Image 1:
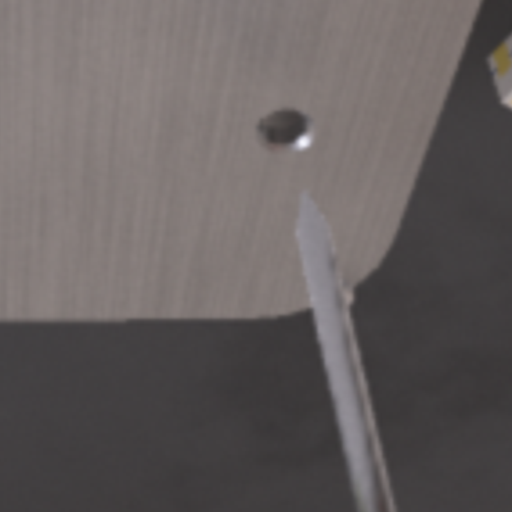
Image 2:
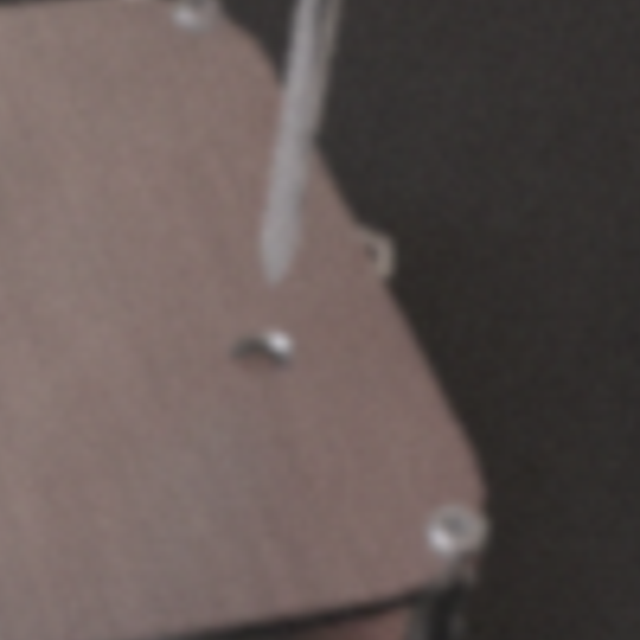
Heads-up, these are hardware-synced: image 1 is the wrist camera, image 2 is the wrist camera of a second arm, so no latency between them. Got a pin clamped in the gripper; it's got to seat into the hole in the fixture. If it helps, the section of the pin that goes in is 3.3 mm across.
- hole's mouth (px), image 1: (285, 131)
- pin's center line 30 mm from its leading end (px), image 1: (362, 448)
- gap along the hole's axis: 9 mm
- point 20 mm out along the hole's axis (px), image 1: (322, 289)
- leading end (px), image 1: (304, 192)
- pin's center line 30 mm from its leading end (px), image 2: (311, 50)
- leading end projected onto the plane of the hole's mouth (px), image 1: (289, 125)
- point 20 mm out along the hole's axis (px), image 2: (288, 206)
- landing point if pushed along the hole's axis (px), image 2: (261, 347)

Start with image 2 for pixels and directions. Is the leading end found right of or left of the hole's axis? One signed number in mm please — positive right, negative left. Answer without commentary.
0
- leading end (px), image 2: (272, 285)
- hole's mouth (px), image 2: (261, 353)

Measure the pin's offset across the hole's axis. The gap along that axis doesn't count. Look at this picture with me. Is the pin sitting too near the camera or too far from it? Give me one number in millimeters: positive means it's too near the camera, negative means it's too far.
-1 mm
